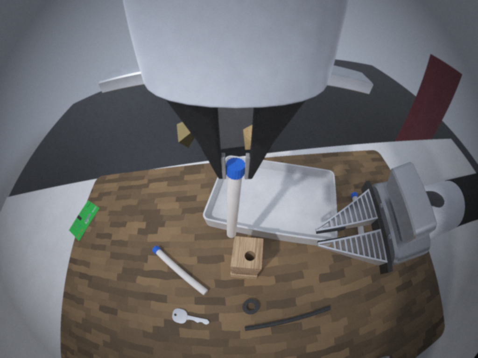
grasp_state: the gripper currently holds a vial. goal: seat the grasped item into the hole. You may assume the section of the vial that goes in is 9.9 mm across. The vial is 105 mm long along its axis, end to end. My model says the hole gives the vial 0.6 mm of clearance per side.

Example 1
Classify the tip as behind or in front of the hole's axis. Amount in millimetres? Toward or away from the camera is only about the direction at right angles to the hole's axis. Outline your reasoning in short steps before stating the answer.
Tip at (231, 234), hole at (250, 255)
Gap along the axis ≈ 0.5 mm
Pushed straight in, it lands at (231, 234)
Its miss has a component of 20.0 px away from the viewer
Scale that way ≈ 0.89 px/mm
Offset = 20.0 / 0.89 = 22.5 mm
Answer: 22.5 mm behind

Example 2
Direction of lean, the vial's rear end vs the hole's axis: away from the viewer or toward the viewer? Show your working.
Tip at (231, 234)
50 mm back along its center line: (232, 210)
If it were straight, that would be at (230, 213)
The difference has a component of 3.4 px away from the viewer
At about 1.04 px/mm, that's 3.4 / 1.04 = 3.3 mm
Its rear end leans asin(3.3 / 50) = 4° that way, so its tip points toward the viewer
Answer: away

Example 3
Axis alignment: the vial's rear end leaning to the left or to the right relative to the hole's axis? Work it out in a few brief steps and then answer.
Tip at (231, 234)
50 mm back along its center line: (232, 210)
If it were straight, that would be at (230, 213)
The difference has a component of 2.0 px to the right
At about 1.18 px/mm, that's 2.0 / 1.18 = 1.7 mm
Its rear end leans asin(1.7 / 50) = 2° that way, so its tip points to the left
Answer: right

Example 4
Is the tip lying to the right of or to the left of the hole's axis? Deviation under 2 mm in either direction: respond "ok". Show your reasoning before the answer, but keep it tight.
Tip at (231, 234), hole at (250, 255)
Gap along the axis ≈ 0.5 mm
Pushed straight in, it lands at (231, 234)
Its miss has a component of 20.6 px to the left
Scale that way ≈ 0.95 px/mm
Offset = 20.6 / 0.95 = 21.7 mm
Answer: left

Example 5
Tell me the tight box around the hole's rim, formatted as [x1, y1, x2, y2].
[244, 250, 255, 261]

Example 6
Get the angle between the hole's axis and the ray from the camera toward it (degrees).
15

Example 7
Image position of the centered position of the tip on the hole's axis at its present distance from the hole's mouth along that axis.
(250, 255)
